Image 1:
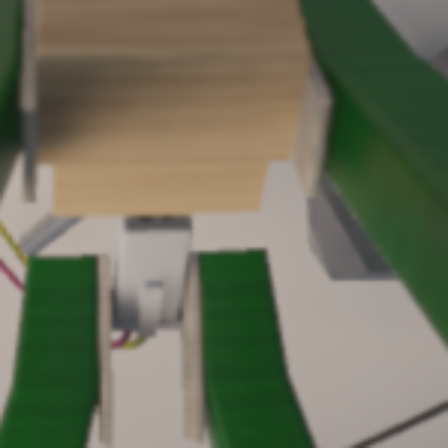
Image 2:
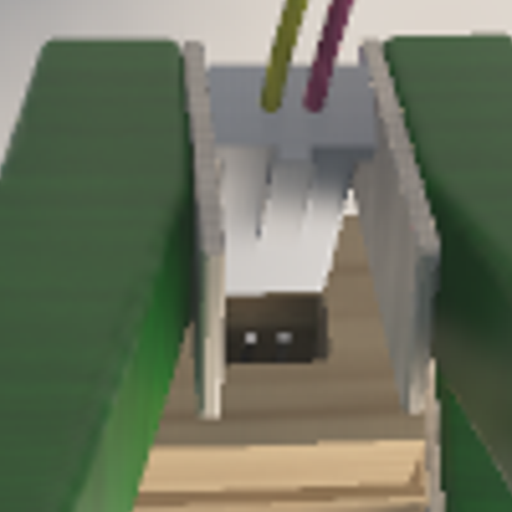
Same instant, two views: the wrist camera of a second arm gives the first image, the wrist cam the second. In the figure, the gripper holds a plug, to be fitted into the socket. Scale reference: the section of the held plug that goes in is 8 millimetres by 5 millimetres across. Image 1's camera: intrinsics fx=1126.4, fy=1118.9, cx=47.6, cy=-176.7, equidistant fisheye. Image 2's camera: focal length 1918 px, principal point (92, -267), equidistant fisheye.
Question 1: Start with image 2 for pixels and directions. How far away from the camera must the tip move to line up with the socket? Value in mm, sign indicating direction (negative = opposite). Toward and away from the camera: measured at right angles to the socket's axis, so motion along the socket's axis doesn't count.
0.3
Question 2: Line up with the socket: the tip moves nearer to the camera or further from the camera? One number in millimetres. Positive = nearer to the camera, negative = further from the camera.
-0.3
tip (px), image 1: (156, 215)
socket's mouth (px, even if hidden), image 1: (151, 150)
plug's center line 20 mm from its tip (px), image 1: (143, 311)
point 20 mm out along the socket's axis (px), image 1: (140, 259)
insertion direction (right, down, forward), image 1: [0.00, -0.85, -0.52]
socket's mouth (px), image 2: (269, 328)
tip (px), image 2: (261, 261)
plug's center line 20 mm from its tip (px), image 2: (291, 108)
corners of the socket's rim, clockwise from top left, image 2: (208, 296), (325, 292), (330, 361), (211, 365)
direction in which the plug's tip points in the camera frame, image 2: [-0.01, 0.67, 0.75]
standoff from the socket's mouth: 11.3 mm
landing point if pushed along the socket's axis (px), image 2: (250, 329)
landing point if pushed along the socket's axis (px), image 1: (163, 150)
